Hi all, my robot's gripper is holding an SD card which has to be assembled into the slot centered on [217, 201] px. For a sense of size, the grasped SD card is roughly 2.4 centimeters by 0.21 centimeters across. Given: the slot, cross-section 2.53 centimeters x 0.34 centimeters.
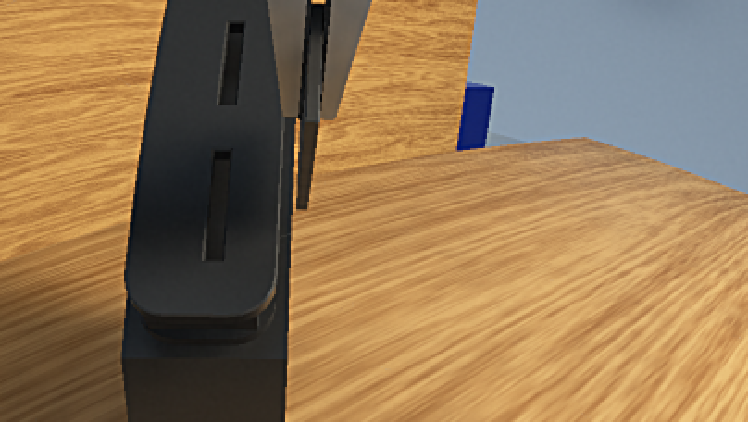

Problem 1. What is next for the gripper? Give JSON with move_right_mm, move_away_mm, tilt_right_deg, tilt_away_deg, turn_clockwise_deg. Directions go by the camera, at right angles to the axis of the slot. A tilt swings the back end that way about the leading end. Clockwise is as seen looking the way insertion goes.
{"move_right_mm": -16.5, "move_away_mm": -7.1, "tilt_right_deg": 0, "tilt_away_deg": 5, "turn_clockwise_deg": 0}
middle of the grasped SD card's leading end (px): (303, 155)
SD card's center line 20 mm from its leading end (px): (310, 99)
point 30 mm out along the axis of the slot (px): (207, 109)
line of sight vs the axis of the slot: 30°
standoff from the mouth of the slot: 6 mm
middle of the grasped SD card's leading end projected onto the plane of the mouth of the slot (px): (302, 170)
